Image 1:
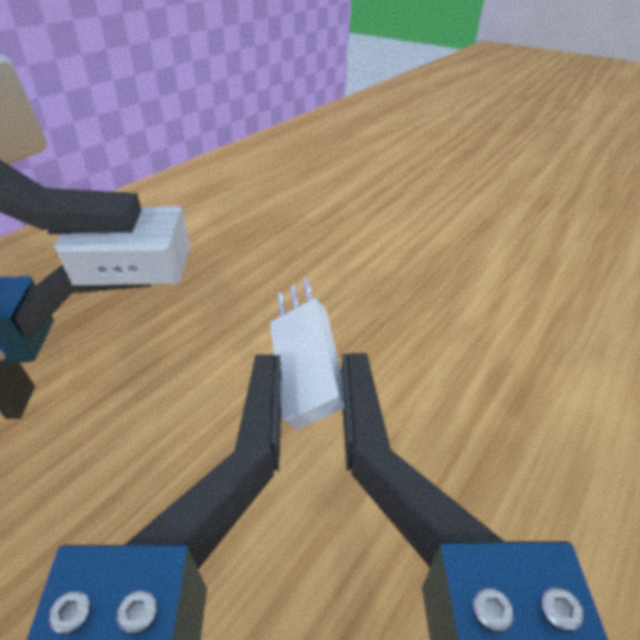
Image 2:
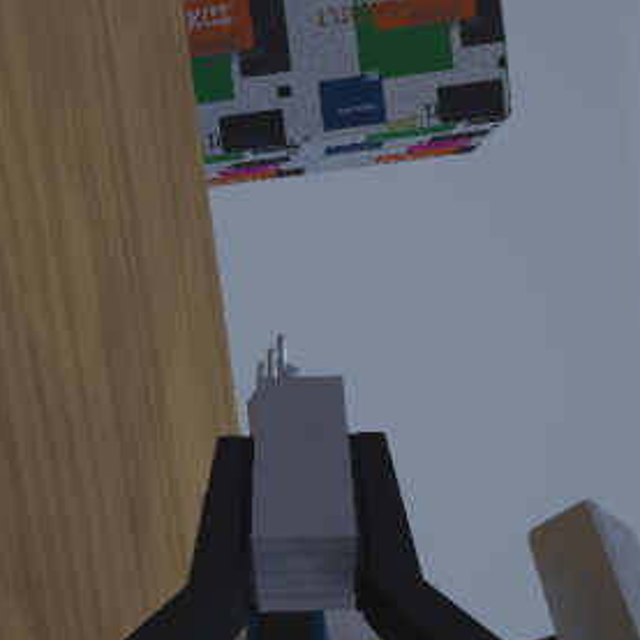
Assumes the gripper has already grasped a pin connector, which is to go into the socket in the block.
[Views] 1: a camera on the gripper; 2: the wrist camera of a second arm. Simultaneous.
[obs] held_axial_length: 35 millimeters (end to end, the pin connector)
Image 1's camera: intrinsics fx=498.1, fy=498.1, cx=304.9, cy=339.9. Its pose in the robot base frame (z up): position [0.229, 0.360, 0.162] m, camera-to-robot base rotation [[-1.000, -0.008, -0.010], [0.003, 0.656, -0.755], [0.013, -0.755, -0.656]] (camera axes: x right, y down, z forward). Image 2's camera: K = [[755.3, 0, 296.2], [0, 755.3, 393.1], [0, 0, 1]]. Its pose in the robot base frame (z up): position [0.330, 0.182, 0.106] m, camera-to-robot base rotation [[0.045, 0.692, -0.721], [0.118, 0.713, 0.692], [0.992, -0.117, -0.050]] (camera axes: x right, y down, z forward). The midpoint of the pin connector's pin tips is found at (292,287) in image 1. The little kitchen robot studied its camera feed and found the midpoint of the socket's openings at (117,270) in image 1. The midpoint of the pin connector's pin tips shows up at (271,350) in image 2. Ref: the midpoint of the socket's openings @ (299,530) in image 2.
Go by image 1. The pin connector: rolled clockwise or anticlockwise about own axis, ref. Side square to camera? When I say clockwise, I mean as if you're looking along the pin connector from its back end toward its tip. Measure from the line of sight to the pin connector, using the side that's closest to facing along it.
Anticlockwise
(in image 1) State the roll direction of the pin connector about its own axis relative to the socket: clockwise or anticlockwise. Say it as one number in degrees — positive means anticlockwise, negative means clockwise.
29.5
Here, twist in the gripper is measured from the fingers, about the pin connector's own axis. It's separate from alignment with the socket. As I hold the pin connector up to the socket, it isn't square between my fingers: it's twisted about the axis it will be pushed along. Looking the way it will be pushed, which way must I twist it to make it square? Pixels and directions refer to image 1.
Clockwise
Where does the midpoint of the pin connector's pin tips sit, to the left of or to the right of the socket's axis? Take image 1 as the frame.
Right
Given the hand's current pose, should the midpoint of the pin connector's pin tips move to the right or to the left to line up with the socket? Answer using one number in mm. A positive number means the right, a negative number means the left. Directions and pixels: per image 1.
-38.8
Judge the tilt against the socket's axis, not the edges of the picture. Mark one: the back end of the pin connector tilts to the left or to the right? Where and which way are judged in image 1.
right
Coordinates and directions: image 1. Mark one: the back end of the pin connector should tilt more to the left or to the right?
left
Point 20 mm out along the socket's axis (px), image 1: (91,333)
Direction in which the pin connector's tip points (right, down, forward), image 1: [-0.14, -0.72, 0.68]
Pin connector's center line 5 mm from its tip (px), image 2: (272,369)
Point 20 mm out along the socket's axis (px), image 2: (301,609)
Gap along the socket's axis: 2.1 mm
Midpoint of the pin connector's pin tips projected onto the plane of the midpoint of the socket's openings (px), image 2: (270,341)
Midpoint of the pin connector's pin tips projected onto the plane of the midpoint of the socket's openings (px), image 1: (292,281)
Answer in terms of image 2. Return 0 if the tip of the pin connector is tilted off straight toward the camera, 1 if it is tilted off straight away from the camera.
0
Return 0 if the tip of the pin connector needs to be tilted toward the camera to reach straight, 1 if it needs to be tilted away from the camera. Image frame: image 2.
1
